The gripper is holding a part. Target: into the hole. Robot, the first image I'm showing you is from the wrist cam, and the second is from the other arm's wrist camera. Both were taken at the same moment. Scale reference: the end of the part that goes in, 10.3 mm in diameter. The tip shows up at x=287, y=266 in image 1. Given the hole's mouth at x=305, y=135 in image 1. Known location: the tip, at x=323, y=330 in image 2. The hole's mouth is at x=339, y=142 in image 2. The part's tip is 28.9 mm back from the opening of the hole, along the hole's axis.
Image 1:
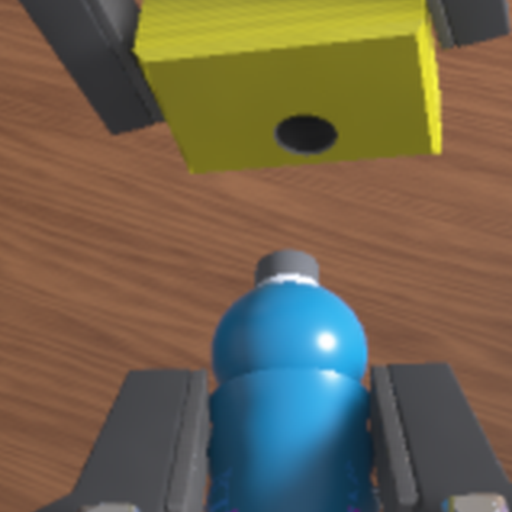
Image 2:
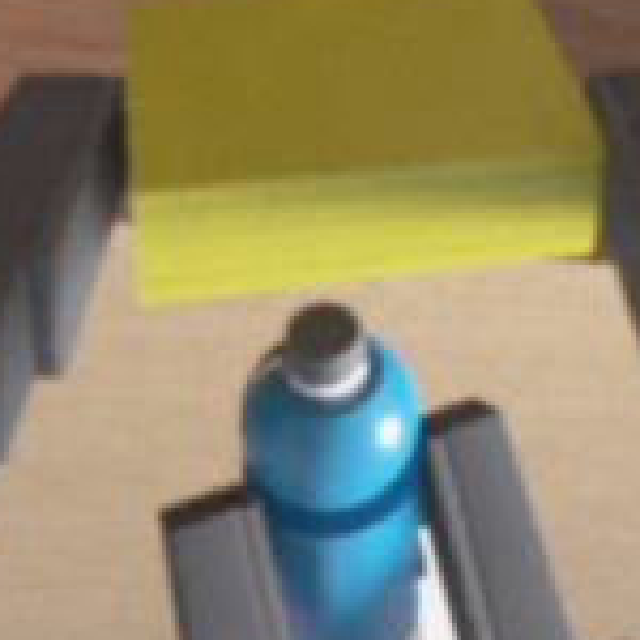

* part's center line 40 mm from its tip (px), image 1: x=291, y=507
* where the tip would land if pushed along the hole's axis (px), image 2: x=329, y=154
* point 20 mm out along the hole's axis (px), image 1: x=300, y=227
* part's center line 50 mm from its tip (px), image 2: x=337, y=571
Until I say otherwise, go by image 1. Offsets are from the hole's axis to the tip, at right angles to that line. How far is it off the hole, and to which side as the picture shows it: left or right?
2.0 mm to the left
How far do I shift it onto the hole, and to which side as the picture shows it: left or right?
2.0 mm to the right
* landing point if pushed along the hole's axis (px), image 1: x=294, y=129
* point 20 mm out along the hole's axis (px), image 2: x=335, y=266
